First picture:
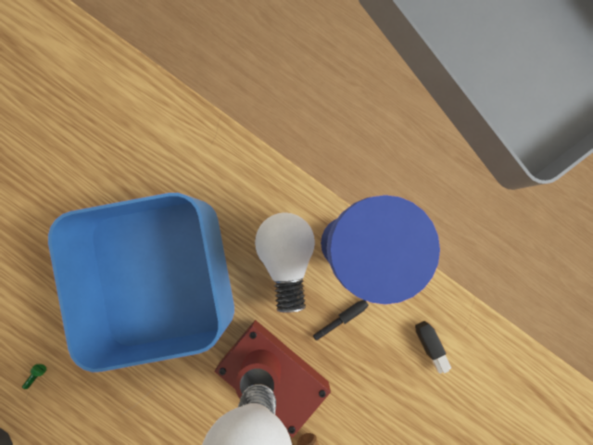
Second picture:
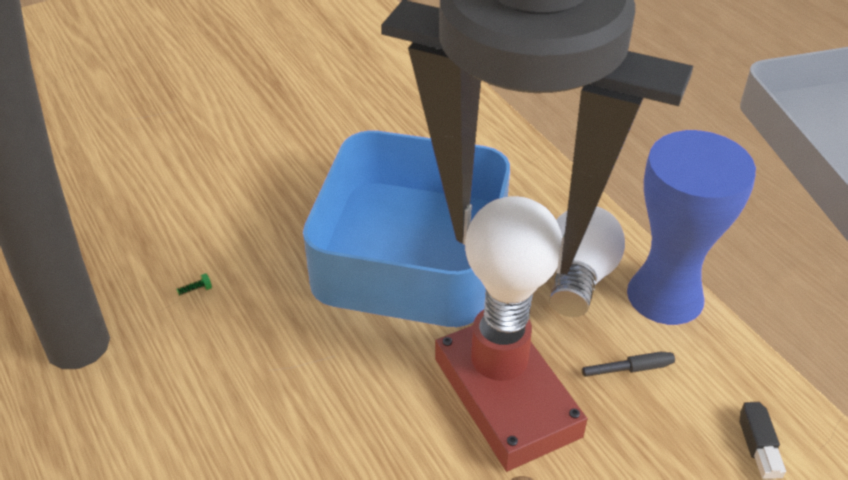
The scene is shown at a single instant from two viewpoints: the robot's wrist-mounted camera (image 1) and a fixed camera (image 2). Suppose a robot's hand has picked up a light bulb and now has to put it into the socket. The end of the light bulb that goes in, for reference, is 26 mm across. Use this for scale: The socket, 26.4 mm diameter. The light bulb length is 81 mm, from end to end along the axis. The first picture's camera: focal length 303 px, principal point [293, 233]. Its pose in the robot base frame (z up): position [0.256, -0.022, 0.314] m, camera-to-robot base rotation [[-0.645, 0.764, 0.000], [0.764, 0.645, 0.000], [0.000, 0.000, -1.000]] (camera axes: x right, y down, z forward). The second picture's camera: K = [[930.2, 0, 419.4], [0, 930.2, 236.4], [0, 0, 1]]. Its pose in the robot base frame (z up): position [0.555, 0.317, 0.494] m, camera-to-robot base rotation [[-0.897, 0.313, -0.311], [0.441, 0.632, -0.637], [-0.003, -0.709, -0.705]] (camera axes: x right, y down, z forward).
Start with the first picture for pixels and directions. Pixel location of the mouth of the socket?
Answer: [257, 385]

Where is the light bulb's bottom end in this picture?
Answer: [258, 401]

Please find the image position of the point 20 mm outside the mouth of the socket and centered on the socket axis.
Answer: [253, 399]

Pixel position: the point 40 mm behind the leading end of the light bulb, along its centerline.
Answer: [250, 438]

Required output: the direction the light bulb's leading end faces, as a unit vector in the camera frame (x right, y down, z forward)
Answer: [-0.01, 0.00, 1.00]

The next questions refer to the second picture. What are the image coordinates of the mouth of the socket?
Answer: [502, 327]

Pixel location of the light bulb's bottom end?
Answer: [506, 315]

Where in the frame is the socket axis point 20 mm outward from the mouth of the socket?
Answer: [504, 304]

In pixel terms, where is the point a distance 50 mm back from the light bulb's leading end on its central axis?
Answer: [512, 253]

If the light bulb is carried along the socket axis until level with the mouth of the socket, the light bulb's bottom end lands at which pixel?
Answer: [504, 332]

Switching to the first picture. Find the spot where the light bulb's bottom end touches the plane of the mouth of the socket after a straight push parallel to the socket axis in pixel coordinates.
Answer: [260, 390]

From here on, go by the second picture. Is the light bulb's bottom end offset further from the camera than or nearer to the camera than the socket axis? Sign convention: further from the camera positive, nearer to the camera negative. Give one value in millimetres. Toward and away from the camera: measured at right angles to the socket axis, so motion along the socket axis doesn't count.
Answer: -4
